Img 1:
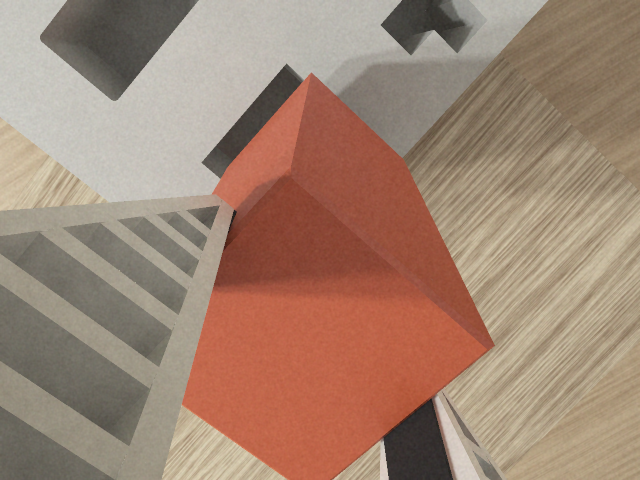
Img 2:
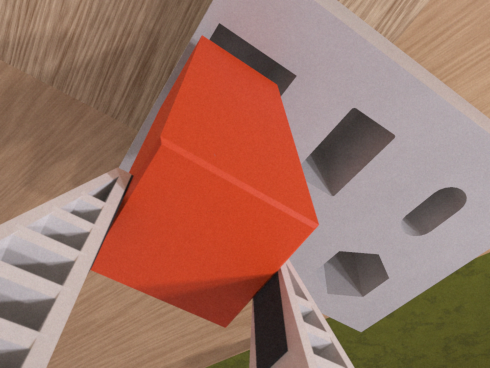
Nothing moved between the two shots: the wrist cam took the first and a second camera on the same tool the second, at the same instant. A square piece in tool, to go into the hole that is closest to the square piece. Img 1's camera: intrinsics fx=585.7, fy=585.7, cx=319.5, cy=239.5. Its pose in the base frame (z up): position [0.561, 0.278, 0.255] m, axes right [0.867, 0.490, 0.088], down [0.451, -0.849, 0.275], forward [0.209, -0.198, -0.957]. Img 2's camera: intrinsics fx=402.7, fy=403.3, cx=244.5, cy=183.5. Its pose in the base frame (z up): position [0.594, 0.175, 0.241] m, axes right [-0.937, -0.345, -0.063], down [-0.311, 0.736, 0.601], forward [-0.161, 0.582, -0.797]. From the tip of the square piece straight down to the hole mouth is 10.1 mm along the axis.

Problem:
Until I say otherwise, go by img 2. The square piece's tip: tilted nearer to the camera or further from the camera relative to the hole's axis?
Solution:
further
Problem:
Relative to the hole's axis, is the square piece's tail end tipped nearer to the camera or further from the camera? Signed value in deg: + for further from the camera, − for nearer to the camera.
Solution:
-8
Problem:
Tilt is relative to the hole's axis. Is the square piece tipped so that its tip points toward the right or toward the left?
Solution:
Its tip points toward the left.
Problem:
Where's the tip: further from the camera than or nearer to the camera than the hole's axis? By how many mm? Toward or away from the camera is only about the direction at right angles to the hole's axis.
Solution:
further, 2.6 mm
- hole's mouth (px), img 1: [292, 157]
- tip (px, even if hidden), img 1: [315, 162]
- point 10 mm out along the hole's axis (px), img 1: [293, 161]
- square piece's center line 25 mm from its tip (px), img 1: [314, 184]
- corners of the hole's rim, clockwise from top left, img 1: [286, 63], [381, 152], [297, 243], [201, 162]
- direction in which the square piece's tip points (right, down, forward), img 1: [0.01, -0.38, 0.93]
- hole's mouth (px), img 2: [234, 86]
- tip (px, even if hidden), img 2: [217, 96]
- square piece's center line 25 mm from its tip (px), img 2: [215, 115]
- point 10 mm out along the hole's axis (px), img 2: [232, 95]
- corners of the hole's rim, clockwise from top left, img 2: [219, 22], [296, 75], [247, 140], [175, 97]
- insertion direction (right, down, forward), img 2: [0.06, -0.60, 0.80]
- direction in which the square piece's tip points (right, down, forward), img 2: [-0.02, -0.50, 0.87]
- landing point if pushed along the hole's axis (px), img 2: [219, 87]
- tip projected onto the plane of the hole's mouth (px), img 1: [313, 158]
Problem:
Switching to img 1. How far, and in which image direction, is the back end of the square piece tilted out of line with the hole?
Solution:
6° to the left
